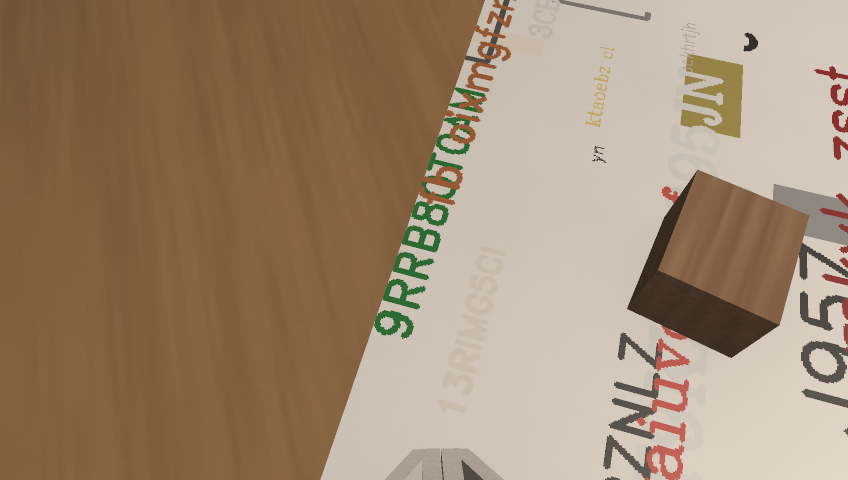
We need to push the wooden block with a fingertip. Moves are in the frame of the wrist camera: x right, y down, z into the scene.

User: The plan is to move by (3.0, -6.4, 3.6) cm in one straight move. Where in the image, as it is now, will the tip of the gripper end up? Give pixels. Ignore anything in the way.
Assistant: (566, 133)

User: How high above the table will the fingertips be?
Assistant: 1.5 cm

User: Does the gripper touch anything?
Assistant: No
